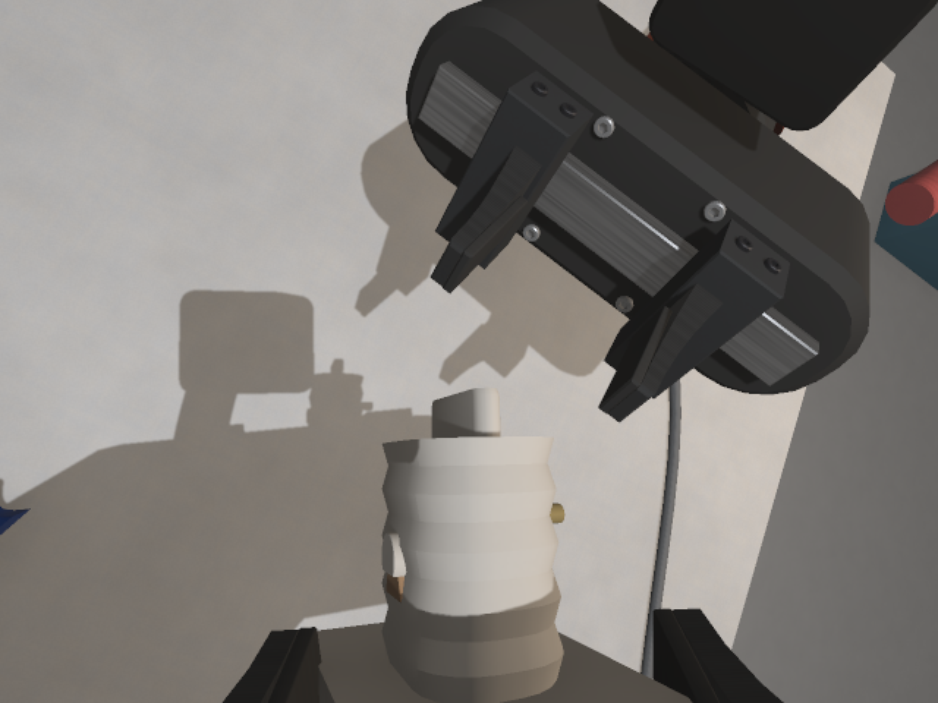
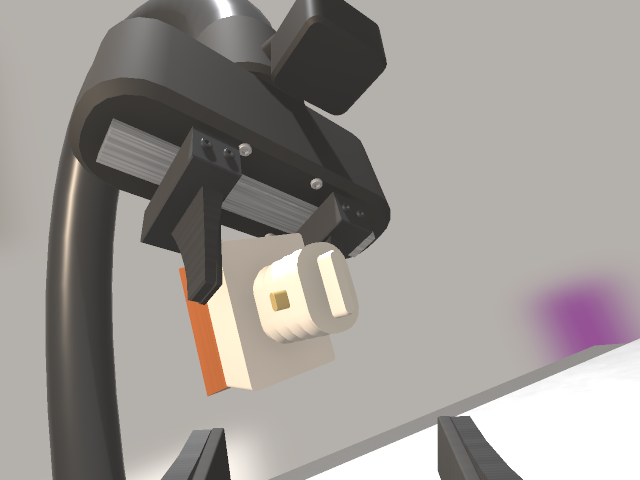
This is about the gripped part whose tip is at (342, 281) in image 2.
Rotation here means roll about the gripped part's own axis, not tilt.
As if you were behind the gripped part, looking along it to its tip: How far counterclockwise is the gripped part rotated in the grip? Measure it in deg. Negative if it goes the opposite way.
-24
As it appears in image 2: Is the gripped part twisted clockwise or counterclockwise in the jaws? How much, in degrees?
Counterclockwise, 24°
